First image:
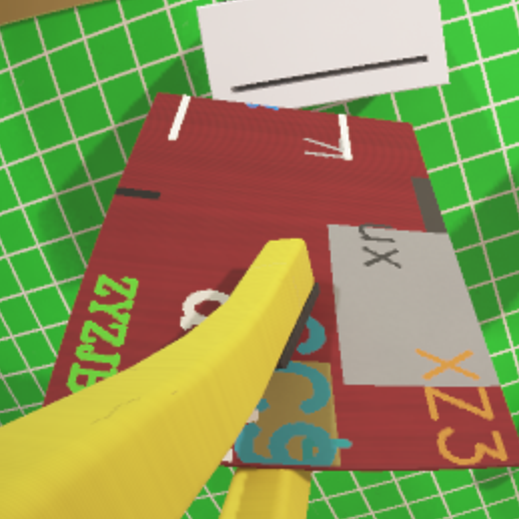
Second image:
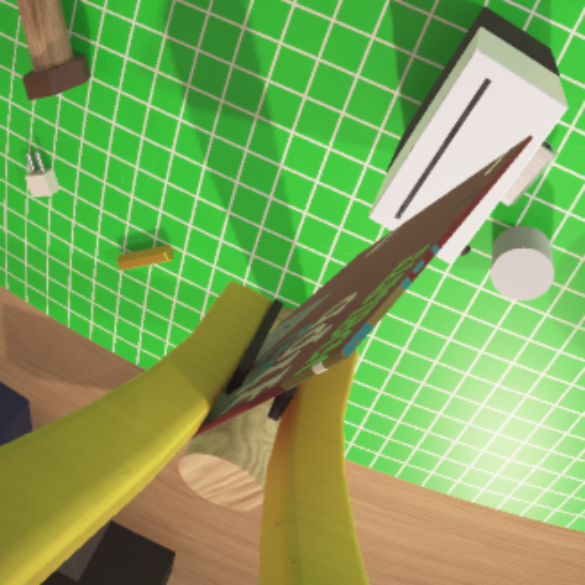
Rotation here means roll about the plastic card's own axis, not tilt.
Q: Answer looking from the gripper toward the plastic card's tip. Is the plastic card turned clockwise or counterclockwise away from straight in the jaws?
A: Clockwise
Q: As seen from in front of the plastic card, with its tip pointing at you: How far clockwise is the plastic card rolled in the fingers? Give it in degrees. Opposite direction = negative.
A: -18
